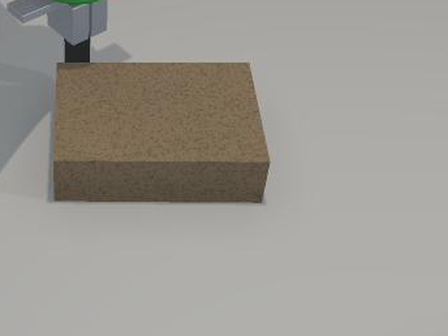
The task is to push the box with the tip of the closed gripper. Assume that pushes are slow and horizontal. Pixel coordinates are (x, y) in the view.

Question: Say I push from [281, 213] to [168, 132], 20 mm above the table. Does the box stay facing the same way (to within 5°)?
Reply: No
